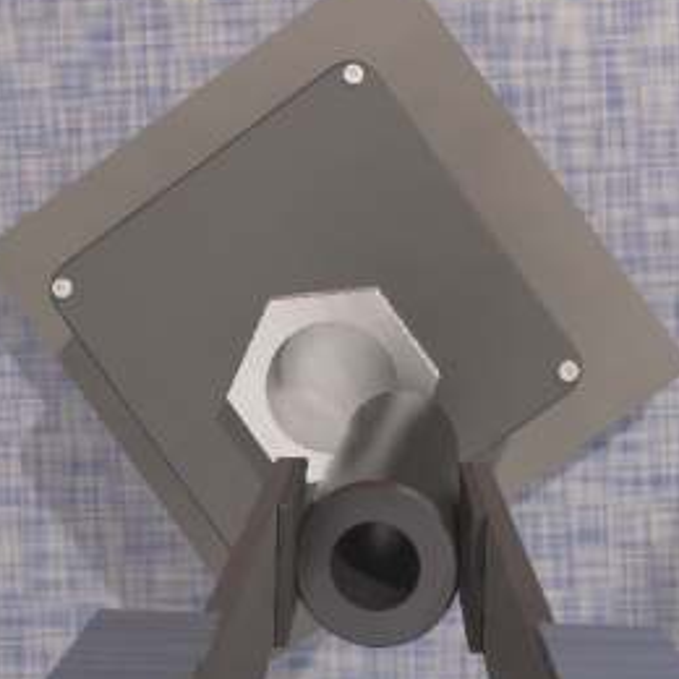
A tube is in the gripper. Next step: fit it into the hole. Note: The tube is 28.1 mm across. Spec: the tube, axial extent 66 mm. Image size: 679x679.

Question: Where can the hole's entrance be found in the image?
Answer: (331,387)
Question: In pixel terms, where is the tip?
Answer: (400,448)
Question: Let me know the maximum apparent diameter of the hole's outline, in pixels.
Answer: 134 px
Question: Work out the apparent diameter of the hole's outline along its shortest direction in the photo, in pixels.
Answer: 131 px
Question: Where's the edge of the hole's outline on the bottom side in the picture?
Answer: (331,453)
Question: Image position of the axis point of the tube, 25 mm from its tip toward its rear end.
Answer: (392,483)
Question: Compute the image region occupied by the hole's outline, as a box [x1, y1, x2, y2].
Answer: [265, 321, 398, 453]
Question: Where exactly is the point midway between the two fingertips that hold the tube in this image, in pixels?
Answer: (381,518)
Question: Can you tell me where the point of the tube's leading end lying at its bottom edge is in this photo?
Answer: (400,506)
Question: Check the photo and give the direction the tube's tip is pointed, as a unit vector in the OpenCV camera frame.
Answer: [0.09, -0.04, 1.00]
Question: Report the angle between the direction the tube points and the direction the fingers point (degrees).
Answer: 4.7 degrees
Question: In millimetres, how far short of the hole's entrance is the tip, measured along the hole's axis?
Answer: Can't tell exactly from nearly end-on: probably 2 to 25 mm. A look from the side would settle it.
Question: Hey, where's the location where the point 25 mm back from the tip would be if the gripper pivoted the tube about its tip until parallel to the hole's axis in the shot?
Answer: (398,481)
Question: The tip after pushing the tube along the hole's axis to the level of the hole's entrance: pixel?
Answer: (400,439)
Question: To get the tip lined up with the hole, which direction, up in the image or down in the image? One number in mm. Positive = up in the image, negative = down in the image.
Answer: 13
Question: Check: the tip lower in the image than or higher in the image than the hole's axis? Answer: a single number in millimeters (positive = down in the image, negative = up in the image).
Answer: 13
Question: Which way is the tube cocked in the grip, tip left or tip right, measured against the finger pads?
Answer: right
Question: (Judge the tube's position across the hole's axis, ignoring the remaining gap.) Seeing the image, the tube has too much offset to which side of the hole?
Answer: The right
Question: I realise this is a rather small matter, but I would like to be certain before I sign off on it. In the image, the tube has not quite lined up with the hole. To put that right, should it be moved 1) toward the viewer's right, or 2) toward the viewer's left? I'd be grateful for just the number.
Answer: 2
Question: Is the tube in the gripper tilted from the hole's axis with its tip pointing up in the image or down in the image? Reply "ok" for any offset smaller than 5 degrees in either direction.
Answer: ok
